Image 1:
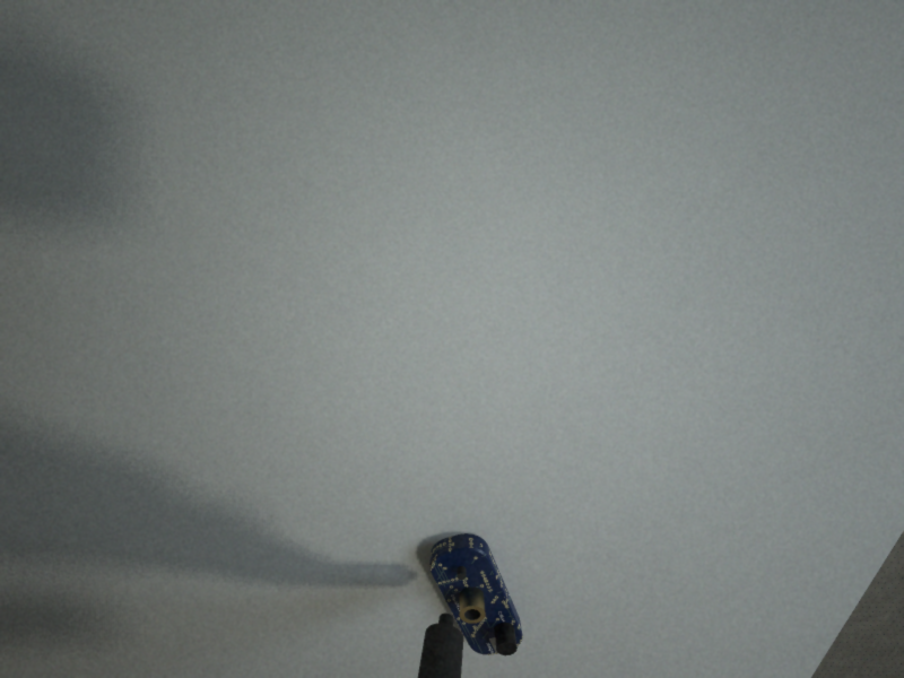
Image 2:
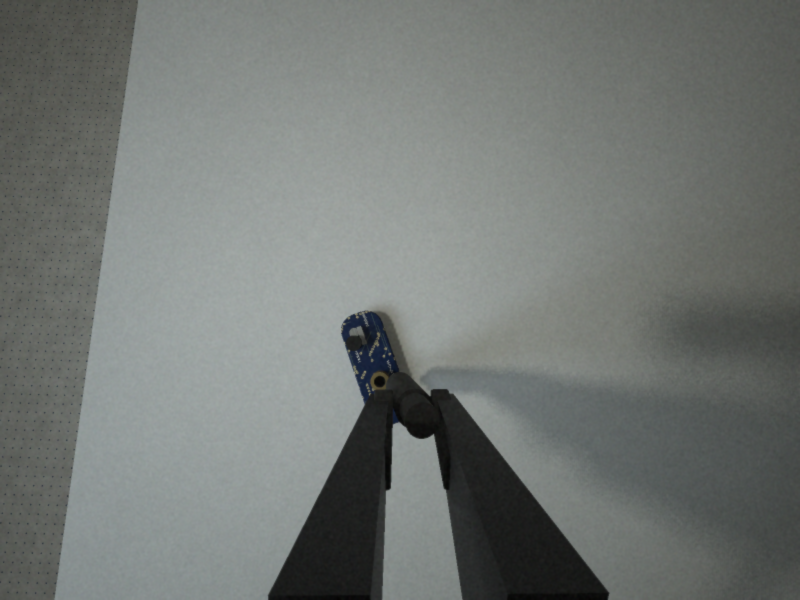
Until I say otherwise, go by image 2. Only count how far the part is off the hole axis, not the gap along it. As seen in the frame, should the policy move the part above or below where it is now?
Above
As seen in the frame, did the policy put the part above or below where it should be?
Below
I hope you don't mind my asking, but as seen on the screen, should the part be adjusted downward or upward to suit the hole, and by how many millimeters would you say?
Upward, 1 mm
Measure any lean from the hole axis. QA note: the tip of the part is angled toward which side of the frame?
Left
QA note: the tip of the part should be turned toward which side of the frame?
Right
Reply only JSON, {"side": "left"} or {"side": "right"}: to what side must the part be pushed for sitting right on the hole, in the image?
{"side": "left"}
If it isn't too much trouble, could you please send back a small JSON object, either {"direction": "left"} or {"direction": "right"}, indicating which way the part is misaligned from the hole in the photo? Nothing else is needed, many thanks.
{"direction": "right"}
